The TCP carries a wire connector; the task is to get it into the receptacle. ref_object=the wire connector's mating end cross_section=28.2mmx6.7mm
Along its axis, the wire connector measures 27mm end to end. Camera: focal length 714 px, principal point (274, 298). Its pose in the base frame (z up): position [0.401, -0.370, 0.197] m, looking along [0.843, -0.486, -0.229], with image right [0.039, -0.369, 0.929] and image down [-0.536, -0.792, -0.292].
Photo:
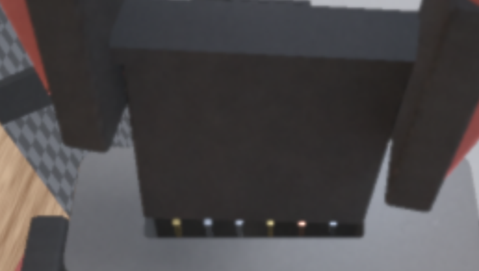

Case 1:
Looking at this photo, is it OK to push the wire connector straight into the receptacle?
Not yet. Tilt the wire connector's rear end 4° left, pivoting on its leading end. Then slide it straight in.
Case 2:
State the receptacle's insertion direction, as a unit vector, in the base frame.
[0.47, -0.81, -0.34]
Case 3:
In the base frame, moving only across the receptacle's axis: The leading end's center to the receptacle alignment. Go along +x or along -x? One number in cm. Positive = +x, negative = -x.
0.0
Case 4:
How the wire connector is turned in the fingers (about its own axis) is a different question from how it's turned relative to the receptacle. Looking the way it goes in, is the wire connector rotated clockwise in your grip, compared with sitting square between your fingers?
No
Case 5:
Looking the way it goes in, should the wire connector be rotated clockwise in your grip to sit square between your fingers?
Yes
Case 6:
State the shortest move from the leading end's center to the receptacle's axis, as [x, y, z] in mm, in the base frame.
[-0.4, -0.2, -0.1]
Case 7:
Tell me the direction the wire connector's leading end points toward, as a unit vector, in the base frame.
[0.47, -0.78, -0.41]
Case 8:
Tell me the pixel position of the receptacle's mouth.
(254, 215)
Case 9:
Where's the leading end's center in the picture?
(254, 201)
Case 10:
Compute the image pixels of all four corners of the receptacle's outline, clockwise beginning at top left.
(147, 193), (362, 193), (365, 238), (142, 238)
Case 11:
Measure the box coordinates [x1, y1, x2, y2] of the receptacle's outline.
[142, 193, 365, 238]
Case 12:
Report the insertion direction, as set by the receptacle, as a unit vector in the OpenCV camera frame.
[0.00, 0.49, 0.87]
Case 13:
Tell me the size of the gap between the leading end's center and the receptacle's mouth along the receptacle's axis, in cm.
0.3 cm
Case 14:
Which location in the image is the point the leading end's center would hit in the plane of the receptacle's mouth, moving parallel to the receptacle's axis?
(255, 212)
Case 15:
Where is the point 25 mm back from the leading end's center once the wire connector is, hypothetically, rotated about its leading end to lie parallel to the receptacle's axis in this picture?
(248, 46)
